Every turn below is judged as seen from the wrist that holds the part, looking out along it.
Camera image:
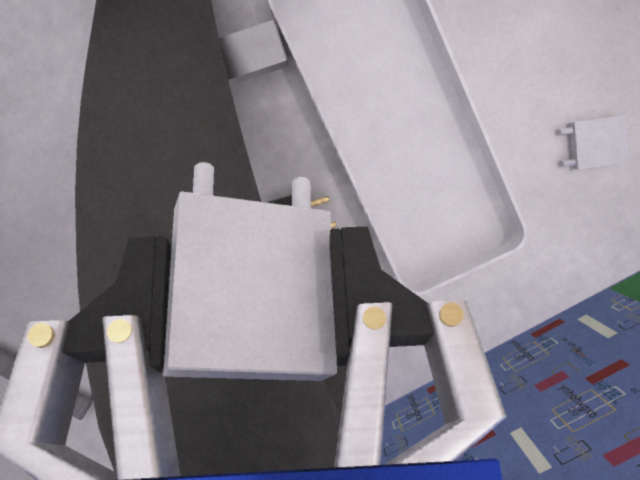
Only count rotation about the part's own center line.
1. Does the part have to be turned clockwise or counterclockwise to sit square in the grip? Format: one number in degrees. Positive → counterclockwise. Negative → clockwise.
20

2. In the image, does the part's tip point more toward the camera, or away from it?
Away
